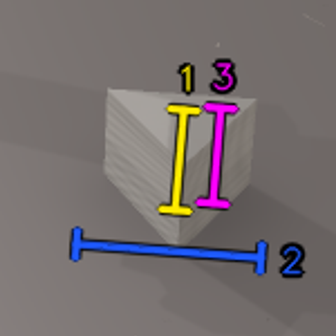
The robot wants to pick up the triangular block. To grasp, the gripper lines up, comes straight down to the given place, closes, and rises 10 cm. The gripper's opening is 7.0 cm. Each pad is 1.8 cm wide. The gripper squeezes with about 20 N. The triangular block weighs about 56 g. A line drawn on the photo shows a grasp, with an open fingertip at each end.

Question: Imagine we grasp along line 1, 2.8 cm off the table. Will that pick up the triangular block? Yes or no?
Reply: Yes
